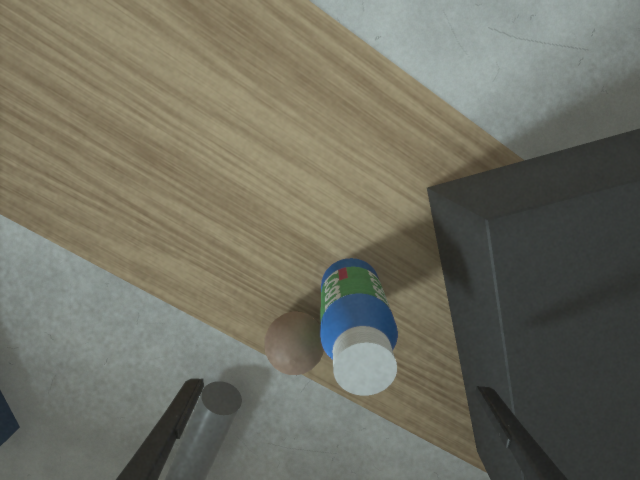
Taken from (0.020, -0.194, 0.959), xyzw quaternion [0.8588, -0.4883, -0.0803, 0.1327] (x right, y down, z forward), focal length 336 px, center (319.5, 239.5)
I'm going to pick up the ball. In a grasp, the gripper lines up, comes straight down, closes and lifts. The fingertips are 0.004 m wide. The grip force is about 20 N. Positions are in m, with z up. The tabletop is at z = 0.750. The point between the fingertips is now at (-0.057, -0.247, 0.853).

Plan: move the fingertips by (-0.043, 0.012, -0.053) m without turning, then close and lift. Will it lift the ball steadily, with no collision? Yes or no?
No

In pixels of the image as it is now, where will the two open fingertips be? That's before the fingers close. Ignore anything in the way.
(185, 359) and (370, 364)
